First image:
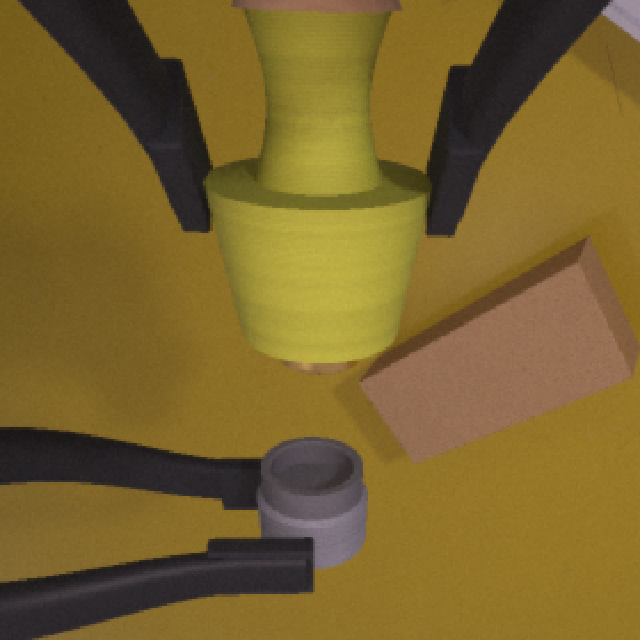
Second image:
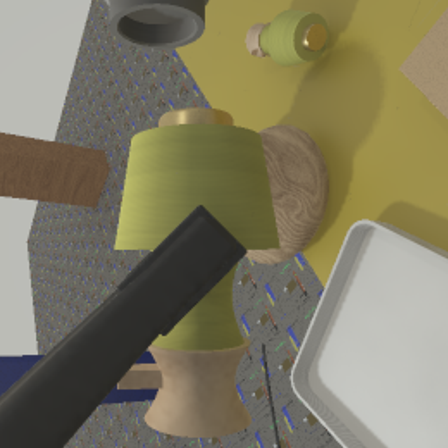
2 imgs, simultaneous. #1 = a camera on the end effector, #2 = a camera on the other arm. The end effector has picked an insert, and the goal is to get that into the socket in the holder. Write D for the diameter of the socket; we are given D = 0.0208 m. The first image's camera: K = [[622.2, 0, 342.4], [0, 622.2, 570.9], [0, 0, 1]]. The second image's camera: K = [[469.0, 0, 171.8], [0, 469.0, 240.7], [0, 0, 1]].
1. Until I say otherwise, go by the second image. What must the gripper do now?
Move the insert 10.5 mm to the left and 2.7 mm nearer to the camera. Then push it straight in.
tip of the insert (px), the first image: (319, 355)
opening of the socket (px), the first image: (312, 464)
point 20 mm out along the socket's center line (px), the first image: (310, 391)
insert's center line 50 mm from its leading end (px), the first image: (318, 90)
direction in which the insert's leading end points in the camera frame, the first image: [-0.02, 0.72, 0.70]
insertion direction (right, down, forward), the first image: [-0.02, 0.72, 0.70]
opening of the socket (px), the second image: (157, 29)
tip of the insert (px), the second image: (195, 118)
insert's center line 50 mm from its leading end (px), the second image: (197, 300)
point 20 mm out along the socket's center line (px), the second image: (157, 102)
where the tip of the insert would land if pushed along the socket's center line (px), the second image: (195, 33)
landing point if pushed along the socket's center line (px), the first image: (320, 441)
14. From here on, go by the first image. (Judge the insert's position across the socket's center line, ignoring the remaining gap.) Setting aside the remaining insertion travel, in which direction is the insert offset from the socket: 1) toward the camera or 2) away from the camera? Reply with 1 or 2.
2
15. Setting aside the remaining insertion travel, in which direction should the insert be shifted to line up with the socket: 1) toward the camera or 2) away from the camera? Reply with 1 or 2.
1
